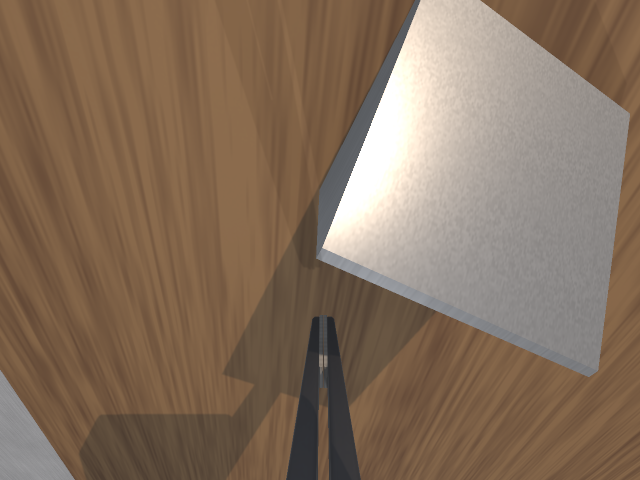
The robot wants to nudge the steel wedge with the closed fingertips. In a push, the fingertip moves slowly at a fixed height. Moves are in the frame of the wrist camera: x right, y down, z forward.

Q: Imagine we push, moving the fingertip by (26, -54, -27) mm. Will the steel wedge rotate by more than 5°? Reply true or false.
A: true

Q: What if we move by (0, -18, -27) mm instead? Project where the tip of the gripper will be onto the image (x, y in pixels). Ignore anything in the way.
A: (324, 285)

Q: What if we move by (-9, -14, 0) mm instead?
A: (294, 281)
